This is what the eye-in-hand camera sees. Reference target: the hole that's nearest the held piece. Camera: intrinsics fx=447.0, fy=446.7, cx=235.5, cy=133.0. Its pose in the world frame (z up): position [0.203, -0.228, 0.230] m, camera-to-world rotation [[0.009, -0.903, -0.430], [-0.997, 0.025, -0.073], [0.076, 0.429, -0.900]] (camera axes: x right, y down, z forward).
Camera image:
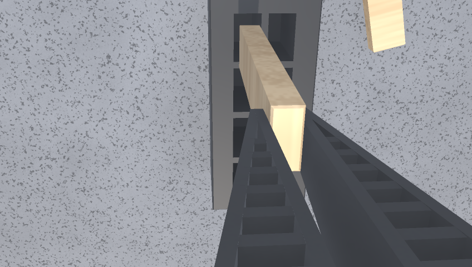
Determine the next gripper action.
It's lined up and straight, so slide it straight in.
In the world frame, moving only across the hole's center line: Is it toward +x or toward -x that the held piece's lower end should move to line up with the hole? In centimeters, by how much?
0.04 cm +x
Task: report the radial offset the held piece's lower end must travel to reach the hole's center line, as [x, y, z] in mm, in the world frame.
[0.4, -0.5, 0.0]
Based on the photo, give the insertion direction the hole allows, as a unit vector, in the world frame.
[0.00, 0.00, -1.00]
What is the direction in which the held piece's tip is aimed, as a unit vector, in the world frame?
[0.00, 0.00, -1.00]
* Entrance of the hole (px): (247, 38)
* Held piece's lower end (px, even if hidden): (249, 46)
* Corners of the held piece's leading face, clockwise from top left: (240, 26), (257, 26), (256, 65), (240, 65)
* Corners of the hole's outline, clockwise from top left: (233, 13), (261, 13), (260, 61), (233, 61)
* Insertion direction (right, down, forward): [-0.08, -0.43, 0.90]
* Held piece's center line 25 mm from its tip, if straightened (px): (256, 64)
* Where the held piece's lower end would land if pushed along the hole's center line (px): (246, 39)
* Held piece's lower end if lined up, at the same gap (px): (250, 45)
